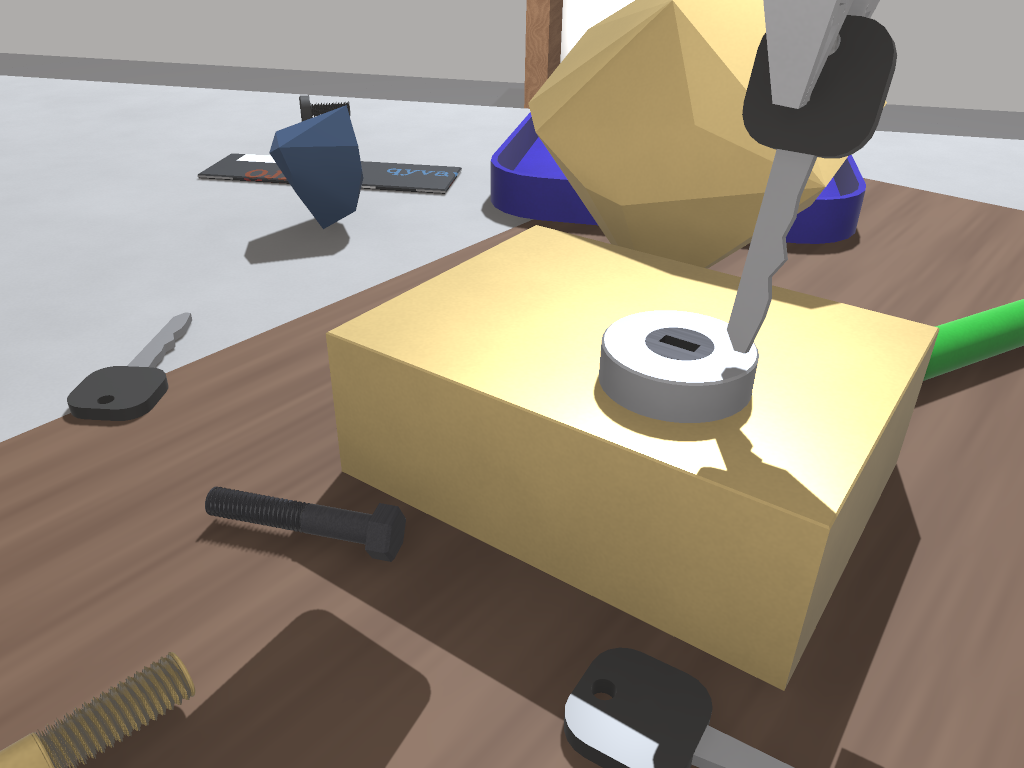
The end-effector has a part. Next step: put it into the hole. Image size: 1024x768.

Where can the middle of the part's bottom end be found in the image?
(741, 351)
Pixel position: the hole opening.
(679, 343)
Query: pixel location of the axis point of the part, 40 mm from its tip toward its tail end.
(812, 102)
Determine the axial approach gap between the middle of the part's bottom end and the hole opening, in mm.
2.8 mm
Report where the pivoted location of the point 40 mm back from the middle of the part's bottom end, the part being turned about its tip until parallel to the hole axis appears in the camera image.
(786, 103)
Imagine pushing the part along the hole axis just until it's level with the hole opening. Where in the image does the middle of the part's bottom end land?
(738, 365)
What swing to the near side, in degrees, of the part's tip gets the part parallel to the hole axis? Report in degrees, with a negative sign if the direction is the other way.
-17.2
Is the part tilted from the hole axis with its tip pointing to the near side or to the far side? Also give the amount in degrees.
near side, 17.2 degrees
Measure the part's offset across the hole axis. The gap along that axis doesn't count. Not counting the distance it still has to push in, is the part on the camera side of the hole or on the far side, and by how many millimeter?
On the camera side, 5.0 mm.
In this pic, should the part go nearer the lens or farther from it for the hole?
Farther
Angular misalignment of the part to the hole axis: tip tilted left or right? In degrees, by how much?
left, 6.0 degrees
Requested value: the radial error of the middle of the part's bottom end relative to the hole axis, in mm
11.5 mm
